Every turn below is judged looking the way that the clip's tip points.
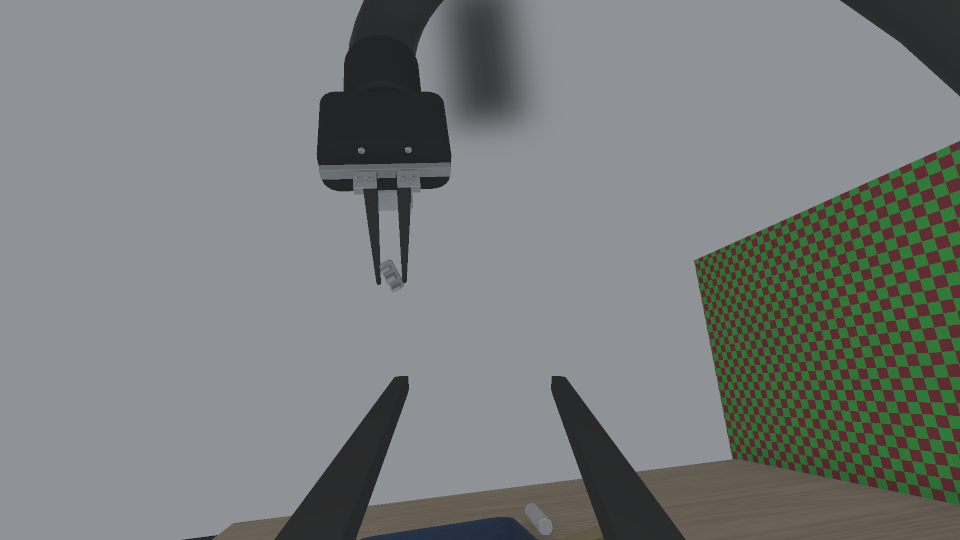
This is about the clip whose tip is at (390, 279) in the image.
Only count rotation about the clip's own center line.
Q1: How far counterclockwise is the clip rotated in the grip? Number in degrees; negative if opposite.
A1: -25
